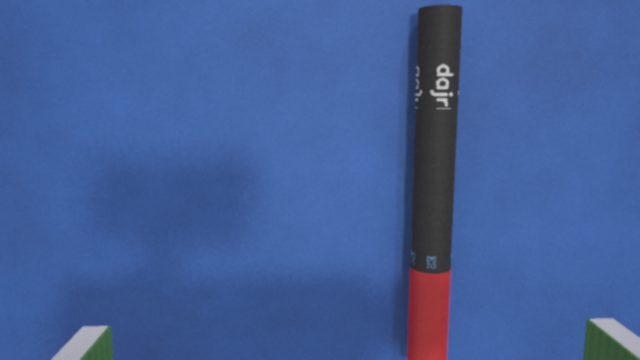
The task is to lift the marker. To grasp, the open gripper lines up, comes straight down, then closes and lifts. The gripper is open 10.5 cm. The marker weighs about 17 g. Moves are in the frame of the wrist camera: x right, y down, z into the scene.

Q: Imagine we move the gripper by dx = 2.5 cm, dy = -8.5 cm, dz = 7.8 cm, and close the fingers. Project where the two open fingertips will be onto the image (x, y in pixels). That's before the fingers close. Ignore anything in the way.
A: [264, 57] and [540, 57]

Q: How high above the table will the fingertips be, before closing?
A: 0.7 cm

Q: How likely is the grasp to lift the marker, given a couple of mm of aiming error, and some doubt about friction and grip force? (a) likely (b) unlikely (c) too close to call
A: a

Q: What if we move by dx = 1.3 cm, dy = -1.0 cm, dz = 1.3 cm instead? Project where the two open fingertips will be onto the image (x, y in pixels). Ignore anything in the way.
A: [188, 297] and [608, 291]

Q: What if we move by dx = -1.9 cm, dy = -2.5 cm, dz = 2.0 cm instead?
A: [73, 231] and [472, 228]

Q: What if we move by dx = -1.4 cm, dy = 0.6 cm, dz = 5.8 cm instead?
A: [144, 313] and [453, 308]

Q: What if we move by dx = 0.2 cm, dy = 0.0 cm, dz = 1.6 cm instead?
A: [149, 333] and [559, 326]

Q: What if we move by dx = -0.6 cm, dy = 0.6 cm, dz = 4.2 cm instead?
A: [152, 326] and [493, 321]
